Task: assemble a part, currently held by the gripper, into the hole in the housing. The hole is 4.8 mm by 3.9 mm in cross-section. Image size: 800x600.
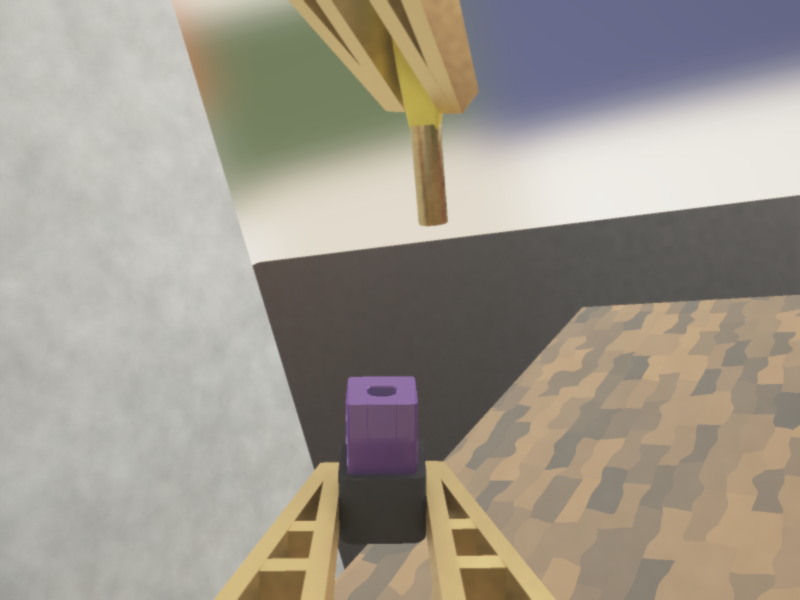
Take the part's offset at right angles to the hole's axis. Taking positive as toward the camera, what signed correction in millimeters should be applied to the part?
-4.3 mm
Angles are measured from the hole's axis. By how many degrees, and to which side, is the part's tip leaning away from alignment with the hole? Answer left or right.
5 degrees, right
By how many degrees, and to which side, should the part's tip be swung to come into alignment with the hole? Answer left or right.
5 degrees, left
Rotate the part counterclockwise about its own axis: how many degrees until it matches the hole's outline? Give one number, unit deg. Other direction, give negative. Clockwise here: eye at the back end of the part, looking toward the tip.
22
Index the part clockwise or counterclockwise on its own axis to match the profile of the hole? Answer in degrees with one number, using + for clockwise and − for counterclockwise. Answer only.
-22
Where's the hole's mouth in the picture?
[381, 389]
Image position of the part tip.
[433, 223]
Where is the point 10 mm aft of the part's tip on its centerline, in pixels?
[427, 153]
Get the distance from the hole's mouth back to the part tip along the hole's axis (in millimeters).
28.1
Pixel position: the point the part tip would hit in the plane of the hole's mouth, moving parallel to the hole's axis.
[430, 401]
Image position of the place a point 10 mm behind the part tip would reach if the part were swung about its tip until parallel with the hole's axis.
[434, 153]
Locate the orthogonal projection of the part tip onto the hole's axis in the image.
[380, 218]
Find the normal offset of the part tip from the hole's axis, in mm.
8.9
